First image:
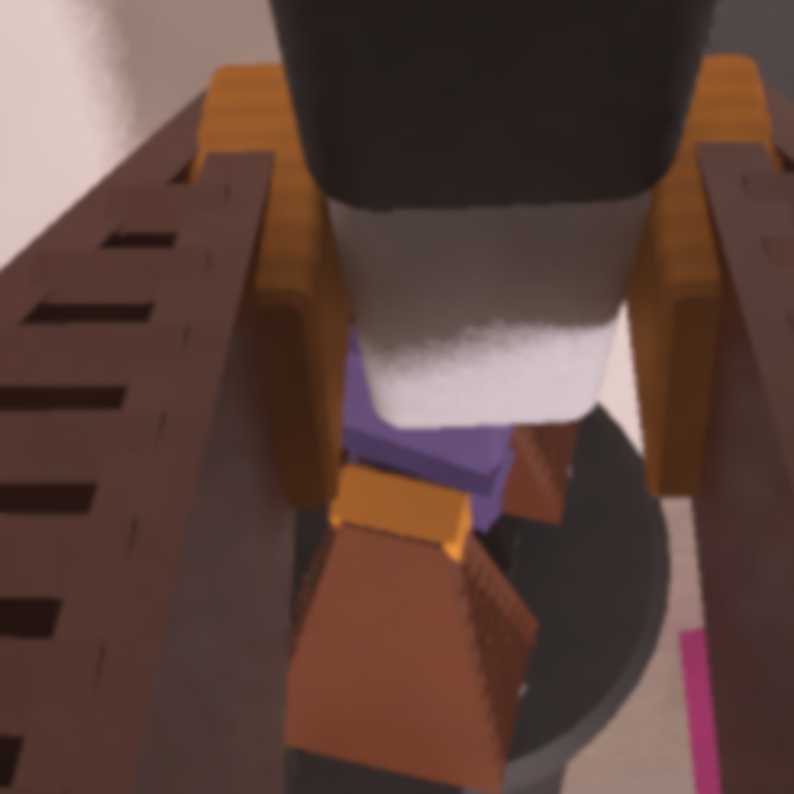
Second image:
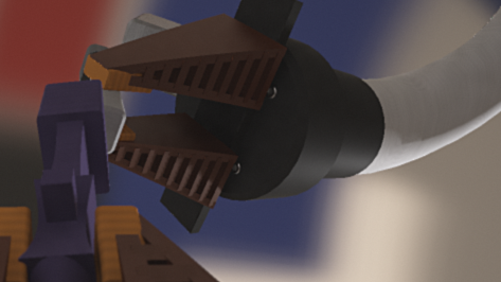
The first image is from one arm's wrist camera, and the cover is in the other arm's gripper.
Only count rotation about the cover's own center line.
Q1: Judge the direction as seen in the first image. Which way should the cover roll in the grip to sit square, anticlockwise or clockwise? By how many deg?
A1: anticlockwise, 7°

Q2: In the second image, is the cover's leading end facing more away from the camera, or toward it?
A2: away
